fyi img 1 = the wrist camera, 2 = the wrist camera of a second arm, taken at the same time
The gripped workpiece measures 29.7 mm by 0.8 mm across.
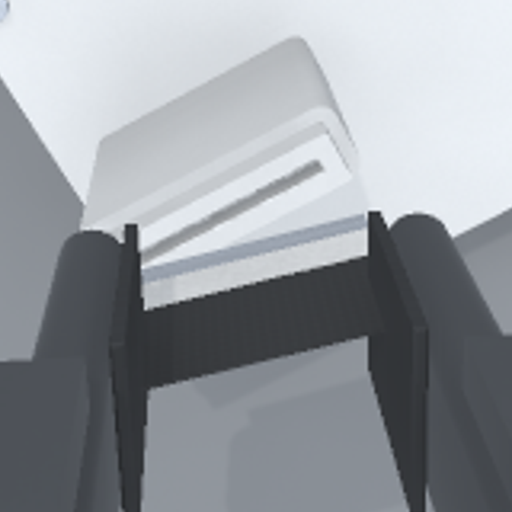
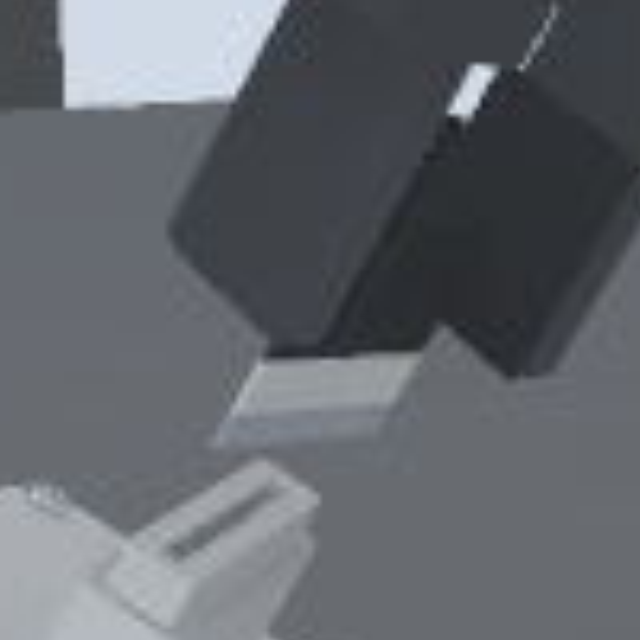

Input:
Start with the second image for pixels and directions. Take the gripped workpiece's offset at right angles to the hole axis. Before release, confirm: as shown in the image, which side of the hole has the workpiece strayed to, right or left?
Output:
Right

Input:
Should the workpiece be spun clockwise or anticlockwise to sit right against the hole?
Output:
anticlockwise

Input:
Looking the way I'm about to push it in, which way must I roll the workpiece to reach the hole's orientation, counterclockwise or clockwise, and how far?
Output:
Counterclockwise, 14°.

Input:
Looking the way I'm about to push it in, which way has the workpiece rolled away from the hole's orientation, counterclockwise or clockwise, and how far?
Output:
Clockwise, 14°.

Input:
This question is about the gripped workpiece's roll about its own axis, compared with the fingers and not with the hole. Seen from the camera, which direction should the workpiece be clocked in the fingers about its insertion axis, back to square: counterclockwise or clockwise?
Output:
clockwise

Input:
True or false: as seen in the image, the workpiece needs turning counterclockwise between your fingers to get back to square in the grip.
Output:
False

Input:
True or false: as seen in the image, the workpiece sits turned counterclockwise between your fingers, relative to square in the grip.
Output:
True

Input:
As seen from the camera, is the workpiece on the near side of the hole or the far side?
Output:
far
